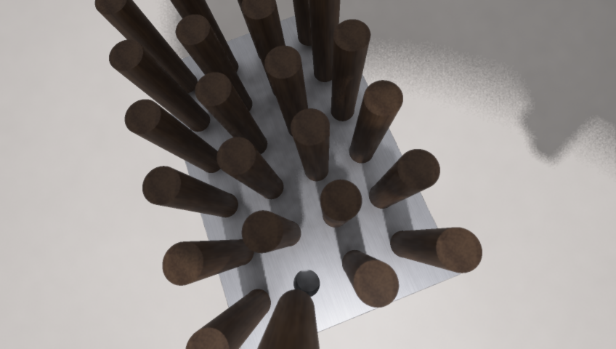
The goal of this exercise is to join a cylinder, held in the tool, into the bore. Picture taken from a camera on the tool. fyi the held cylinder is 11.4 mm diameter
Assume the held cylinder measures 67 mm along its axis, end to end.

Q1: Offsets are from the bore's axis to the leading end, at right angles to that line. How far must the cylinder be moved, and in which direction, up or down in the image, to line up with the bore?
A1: 1.1 mm up

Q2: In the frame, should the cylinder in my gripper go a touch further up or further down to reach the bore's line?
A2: up

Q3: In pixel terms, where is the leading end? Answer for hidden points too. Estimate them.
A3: [295, 310]

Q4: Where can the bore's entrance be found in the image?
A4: [306, 283]

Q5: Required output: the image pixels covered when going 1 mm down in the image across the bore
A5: 2.4

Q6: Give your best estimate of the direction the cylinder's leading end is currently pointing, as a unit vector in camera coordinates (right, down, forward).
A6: [-0.01, 0.22, 0.98]

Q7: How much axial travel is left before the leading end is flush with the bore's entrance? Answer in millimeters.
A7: Can't tell exactly when looking along the axis: roughly 29 to 43 mm. A look from the side would settle it.

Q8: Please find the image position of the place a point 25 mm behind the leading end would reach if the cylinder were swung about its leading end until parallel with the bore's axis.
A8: [282, 340]

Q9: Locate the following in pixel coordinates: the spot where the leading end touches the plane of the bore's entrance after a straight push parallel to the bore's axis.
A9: [305, 285]

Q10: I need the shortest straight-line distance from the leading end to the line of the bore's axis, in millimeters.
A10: 1.2 mm
